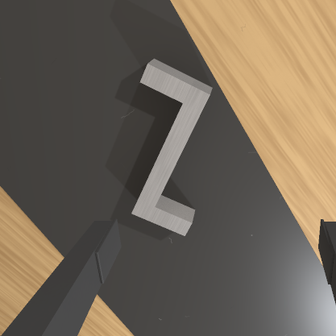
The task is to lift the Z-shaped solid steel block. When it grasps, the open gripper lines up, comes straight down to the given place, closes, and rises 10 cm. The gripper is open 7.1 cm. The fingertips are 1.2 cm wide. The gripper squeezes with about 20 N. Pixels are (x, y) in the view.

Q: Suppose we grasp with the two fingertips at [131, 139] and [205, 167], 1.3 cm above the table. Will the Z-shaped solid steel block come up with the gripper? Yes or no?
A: Yes
